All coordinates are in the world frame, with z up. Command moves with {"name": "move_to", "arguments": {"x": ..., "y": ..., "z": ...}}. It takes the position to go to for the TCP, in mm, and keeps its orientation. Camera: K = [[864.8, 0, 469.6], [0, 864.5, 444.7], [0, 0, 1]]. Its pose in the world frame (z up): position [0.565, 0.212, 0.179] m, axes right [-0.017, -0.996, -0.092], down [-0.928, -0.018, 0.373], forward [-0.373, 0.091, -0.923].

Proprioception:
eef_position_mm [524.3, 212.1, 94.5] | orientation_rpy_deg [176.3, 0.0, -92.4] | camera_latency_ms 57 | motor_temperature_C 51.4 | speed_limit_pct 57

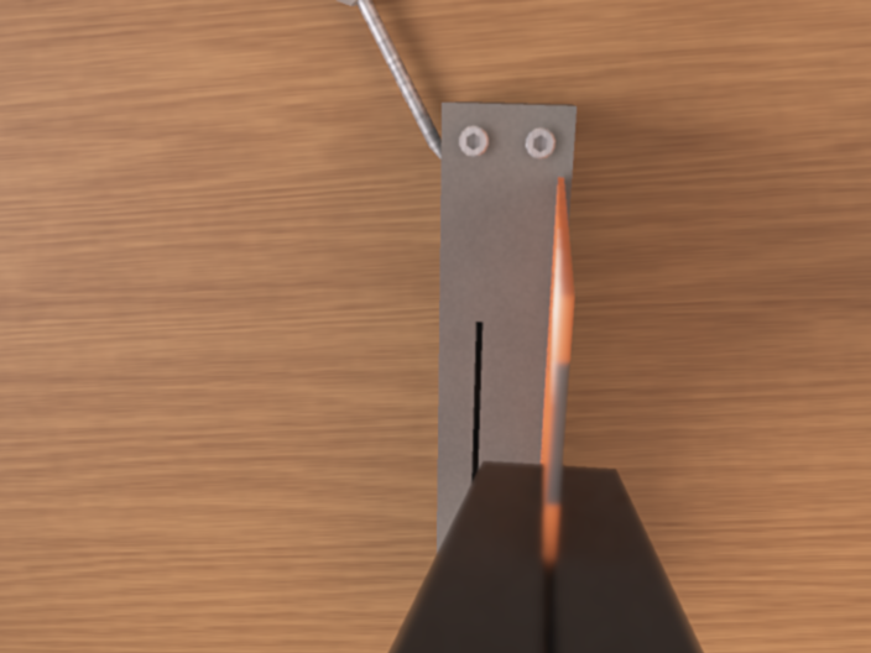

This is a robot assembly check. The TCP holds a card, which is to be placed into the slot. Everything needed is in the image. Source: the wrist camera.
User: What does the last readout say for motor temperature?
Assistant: 51.4 C
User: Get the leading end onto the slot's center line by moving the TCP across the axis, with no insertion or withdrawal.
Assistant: {"name": "move_to", "arguments": {"x": 500.7, "y": 225.4, "z": 94.5}}
